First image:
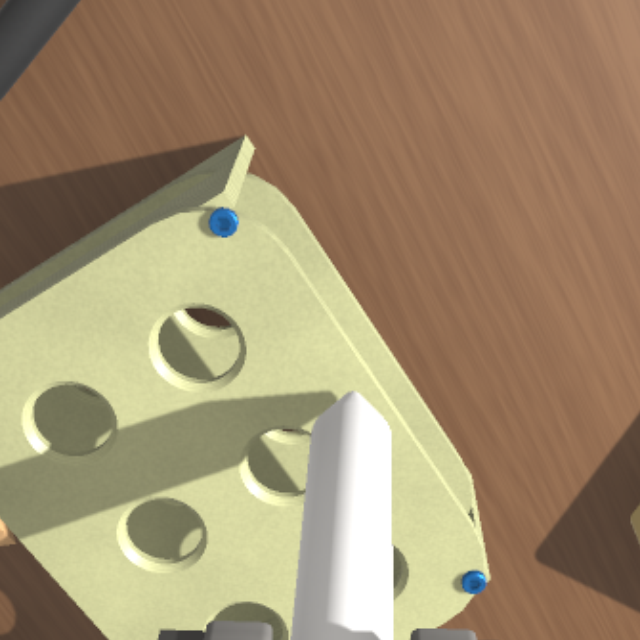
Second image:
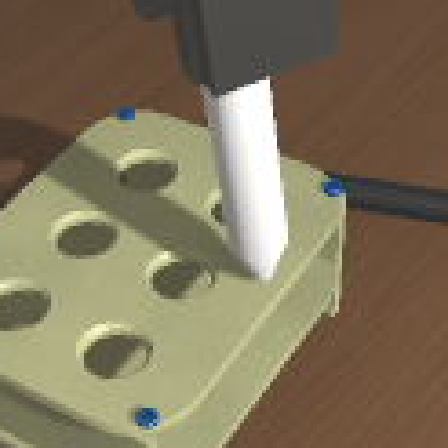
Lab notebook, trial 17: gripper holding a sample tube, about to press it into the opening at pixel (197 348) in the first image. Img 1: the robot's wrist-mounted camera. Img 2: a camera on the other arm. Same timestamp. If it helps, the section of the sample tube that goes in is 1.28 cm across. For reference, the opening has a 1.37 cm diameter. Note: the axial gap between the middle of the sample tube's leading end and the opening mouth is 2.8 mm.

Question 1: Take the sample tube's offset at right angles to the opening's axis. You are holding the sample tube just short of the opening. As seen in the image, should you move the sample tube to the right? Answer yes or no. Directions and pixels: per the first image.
No
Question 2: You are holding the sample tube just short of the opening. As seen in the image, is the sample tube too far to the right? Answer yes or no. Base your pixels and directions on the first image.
Yes
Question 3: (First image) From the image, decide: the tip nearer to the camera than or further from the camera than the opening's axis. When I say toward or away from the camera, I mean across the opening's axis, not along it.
further
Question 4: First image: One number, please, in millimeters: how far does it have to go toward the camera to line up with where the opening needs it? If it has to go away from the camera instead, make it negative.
+3.4 mm
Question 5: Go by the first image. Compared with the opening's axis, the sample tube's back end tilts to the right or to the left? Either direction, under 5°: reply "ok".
ok
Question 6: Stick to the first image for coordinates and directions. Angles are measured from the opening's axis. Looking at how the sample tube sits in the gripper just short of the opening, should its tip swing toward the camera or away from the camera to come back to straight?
Its tip should swing 6° away from the camera.
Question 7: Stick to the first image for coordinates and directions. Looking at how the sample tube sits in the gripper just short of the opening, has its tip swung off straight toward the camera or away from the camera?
Its tip has swung 6° toward the camera.
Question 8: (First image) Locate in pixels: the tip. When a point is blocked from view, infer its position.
(352, 399)
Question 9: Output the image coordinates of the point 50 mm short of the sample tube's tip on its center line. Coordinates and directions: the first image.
(343, 602)
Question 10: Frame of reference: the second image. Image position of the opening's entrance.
(240, 205)
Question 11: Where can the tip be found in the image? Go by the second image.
(263, 276)
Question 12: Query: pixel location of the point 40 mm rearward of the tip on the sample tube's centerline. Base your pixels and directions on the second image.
(243, 137)
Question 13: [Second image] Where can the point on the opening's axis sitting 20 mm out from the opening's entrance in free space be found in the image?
(239, 138)
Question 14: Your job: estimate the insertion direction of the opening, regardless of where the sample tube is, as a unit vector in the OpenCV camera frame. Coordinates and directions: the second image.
[0.06, 0.75, 0.66]
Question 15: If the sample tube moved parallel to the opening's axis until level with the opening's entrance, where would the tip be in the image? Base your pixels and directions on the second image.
(263, 285)
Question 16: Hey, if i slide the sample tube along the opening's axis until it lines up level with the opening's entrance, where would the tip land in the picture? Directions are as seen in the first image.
(352, 392)
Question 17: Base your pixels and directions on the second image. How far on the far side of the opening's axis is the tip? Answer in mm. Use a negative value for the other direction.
-26.5
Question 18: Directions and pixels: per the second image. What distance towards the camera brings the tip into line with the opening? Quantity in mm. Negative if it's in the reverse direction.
-26.5
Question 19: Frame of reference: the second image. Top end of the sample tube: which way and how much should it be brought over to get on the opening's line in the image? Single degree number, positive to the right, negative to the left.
6°
